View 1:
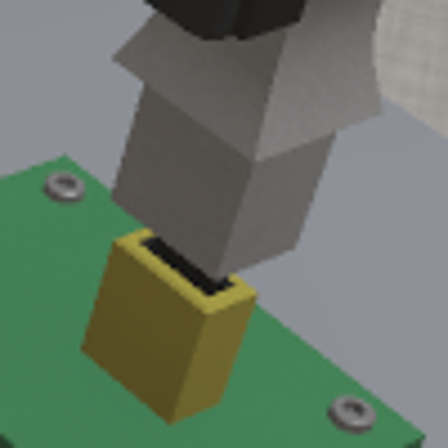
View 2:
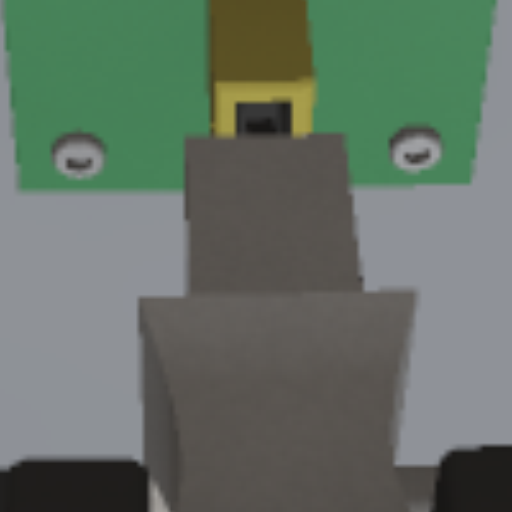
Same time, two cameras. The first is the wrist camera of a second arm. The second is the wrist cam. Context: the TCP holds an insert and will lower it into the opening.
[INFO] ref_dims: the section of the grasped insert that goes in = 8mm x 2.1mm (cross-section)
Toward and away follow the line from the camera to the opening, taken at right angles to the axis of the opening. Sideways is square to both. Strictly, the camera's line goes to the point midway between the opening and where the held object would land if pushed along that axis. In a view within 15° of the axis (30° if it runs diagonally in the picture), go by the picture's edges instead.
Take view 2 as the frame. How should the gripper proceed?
It's lined up and straight, so guide it straight in.
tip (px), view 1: (188, 265)
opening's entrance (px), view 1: (186, 263)
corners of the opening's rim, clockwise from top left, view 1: (143, 242), (165, 233), (230, 284), (208, 293)
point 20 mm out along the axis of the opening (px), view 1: (240, 97)
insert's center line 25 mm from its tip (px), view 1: (256, 54)
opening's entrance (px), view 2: (262, 149)
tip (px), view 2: (259, 155)
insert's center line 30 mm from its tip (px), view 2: (281, 488)
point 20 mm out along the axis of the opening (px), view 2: (277, 360)
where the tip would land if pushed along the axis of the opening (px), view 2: (259, 154)
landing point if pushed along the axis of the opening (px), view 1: (188, 266)

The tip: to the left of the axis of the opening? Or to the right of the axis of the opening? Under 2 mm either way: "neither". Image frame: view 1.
neither

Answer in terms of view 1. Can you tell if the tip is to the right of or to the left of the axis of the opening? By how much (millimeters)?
0 mm
